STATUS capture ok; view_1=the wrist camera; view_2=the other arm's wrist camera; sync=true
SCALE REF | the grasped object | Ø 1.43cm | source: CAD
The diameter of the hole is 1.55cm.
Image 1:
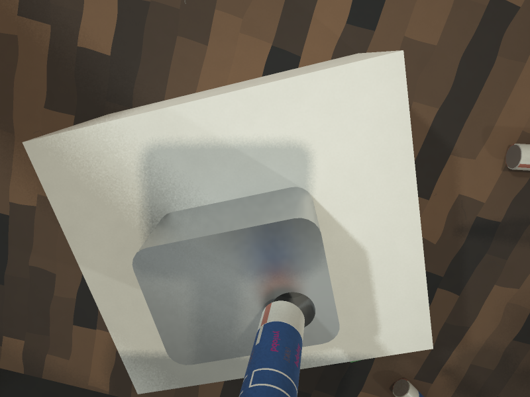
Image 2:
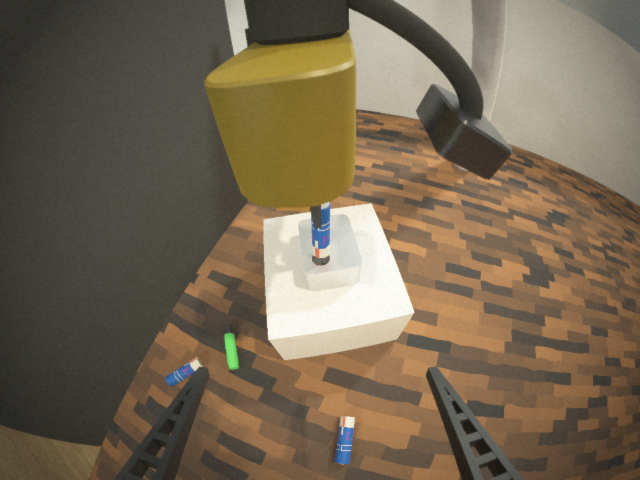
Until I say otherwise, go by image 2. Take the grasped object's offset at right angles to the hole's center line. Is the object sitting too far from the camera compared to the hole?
Yes
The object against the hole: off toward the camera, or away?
away
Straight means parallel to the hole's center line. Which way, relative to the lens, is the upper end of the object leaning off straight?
Away from the lens
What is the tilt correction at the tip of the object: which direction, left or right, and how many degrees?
Right, 3°
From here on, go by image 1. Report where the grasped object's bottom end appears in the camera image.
(283, 318)
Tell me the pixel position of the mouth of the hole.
(292, 311)
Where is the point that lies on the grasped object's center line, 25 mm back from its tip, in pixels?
(272, 375)
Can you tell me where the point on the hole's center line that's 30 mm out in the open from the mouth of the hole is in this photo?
(296, 382)
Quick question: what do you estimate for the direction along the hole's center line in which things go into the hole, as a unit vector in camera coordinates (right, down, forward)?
[0.03, -0.35, 0.94]
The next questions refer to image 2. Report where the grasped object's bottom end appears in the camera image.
(321, 252)
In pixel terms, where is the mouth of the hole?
(320, 258)
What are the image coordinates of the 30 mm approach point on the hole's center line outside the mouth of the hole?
(318, 235)
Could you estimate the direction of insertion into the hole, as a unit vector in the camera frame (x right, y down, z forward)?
[0.05, 0.63, 0.77]
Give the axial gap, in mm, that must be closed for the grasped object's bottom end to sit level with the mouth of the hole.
4 mm
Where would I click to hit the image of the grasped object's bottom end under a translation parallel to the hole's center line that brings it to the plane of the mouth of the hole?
(321, 255)
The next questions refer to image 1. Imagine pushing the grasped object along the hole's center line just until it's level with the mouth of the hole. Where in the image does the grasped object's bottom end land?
(283, 311)
